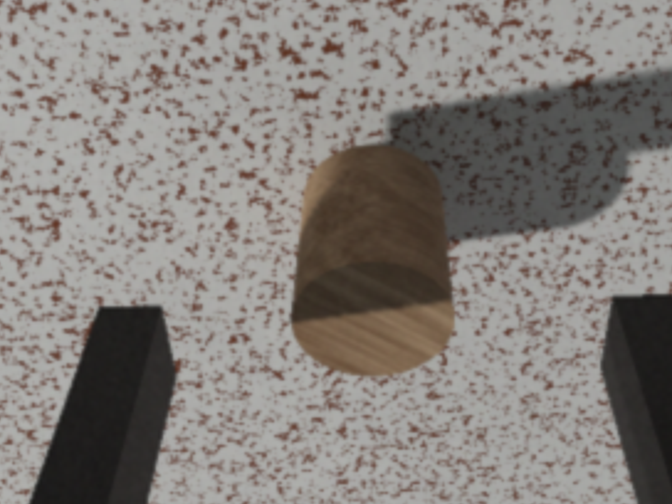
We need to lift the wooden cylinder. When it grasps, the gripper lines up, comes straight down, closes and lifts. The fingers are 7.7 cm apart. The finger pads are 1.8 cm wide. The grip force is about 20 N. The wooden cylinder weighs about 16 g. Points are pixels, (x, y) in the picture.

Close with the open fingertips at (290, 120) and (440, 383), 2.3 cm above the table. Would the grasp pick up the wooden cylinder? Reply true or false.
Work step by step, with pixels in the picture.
Way in: clear.
The fingers overlap it by 1.3 cm from their tips.
Width at the pads: 3.0 cm
Once gripped, the pads press on it head-on.
Weight: about 16 g
Center of mass: (373, 256), 0.1 cm horizontally from the middle of where it's gripped
The pads can hold that.
Answer: true
